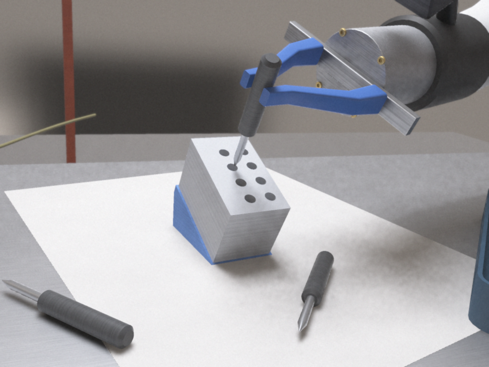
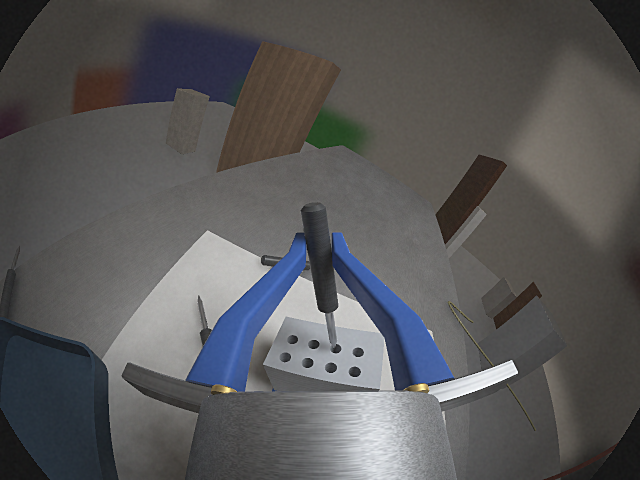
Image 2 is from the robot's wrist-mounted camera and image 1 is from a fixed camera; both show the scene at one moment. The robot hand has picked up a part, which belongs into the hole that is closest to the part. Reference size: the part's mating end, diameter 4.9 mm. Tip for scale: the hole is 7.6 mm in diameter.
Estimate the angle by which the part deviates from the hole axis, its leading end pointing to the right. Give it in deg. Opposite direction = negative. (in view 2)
9

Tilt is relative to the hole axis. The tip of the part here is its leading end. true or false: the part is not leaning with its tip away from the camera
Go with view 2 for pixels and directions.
true

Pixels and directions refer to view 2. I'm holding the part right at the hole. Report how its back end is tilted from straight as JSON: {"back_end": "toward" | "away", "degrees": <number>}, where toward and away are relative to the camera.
{"back_end": "away", "degrees": 8}
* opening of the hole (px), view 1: (232, 167)
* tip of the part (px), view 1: (234, 165)
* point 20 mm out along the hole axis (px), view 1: (240, 144)
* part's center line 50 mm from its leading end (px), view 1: (252, 113)
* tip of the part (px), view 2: (334, 348)
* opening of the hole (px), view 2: (335, 348)
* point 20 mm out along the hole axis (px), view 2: (337, 331)
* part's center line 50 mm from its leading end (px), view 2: (324, 285)
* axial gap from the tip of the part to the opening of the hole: 1.9 mm
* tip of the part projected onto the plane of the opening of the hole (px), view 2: (334, 349)
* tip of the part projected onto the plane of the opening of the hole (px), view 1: (234, 167)
